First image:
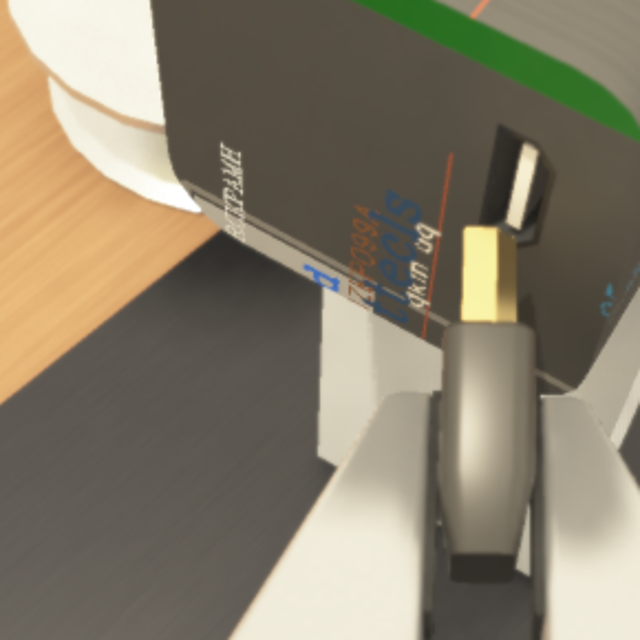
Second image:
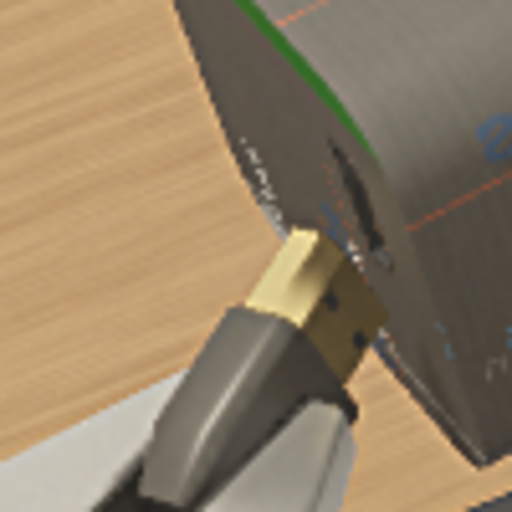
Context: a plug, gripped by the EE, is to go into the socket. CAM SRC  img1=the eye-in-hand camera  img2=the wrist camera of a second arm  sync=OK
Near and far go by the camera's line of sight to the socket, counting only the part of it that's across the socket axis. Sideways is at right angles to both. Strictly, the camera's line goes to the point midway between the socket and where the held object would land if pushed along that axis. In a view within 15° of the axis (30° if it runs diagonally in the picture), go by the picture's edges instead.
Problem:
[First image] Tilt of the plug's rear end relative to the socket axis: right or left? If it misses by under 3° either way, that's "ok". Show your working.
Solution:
Tip at (489, 260)
20 mm back along its center line: (484, 477)
If it were straight, that would be at (372, 430)
The difference has a component of 120.6 px right
At about 12.1 px/mm, that's 120.6 / 12.1 = 10.0 mm
Its rear end leans asin(10.0 / 20) = 30° that way, so its tip points left
Answer: Right
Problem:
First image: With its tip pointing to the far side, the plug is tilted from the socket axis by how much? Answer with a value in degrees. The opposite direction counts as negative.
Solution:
-3
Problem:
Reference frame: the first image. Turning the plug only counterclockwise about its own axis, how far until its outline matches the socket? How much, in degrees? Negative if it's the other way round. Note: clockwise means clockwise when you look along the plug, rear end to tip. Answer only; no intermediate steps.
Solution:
-3
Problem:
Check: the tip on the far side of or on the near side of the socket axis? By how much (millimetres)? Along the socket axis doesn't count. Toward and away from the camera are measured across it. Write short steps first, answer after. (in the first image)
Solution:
The first image: tip at (489, 260), socket at (517, 194)
The second image: tip at (349, 277), socket at (364, 211)
Let g be the gap along the axis, d the offset away from the first image's camera, and s the offset to the right in the first image
s ≈ 1.3 mm
In the first image it looks 6.3 mm out along the axis: 0.81 g + 0.58 d = 6.3
In the second image it looks 4.0 mm out along the axis: 0.98 g + 0.16 d - 0.1 s = 4.0
Solving: g = 3.2 mm, d = 6.4 mm
Answer: Far side, 6.4 mm
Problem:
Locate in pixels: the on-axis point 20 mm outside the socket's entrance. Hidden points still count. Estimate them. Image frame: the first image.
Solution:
(399, 363)
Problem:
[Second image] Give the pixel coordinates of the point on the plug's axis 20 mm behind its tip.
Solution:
(232, 460)
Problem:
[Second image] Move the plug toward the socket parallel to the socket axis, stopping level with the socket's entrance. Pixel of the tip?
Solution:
(380, 259)
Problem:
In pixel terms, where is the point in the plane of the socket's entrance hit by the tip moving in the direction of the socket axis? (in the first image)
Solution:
(505, 236)
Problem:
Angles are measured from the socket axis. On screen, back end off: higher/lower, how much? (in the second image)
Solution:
Lower, 27°
